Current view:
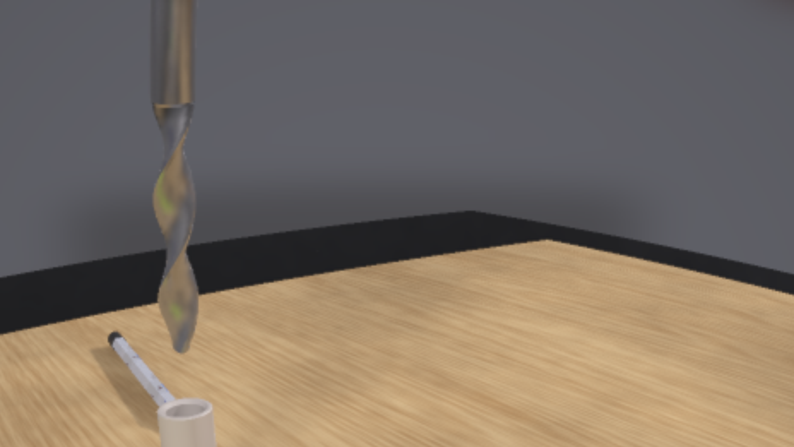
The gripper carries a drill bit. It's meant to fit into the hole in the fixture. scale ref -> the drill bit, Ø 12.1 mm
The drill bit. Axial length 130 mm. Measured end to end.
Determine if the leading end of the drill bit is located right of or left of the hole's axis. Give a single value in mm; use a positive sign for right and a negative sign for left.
0.8

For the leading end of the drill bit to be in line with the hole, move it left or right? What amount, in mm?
Left, 0.8 mm

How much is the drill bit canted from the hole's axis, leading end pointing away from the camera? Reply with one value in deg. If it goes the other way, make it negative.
11

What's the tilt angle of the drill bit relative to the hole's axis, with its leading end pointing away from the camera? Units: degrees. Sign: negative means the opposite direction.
11

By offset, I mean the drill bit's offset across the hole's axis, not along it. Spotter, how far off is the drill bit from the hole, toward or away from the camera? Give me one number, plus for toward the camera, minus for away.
-2.4 mm

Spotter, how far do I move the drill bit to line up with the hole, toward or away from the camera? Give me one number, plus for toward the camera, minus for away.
+2.4 mm

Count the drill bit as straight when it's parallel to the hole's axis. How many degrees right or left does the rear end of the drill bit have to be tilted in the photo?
2° left.

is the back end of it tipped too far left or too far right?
right

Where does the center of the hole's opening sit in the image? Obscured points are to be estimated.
(184, 407)

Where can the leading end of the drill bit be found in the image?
(180, 343)

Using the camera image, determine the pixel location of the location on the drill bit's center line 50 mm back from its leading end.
(174, 182)

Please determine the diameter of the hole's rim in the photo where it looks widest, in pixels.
40 px

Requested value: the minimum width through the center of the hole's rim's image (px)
15 px

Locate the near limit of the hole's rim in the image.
(185, 415)

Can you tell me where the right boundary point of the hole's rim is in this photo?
(204, 405)

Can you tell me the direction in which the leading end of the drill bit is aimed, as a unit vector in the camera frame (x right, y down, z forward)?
[-0.08, 0.85, 0.51]

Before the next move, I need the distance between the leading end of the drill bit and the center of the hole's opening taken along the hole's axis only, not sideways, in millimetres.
19.6 mm

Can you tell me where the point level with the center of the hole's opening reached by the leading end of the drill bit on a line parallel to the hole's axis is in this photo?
(186, 404)

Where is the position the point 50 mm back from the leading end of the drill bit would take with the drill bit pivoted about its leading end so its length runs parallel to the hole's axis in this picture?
(168, 176)

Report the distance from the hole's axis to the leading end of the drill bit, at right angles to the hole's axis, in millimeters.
2.5 mm
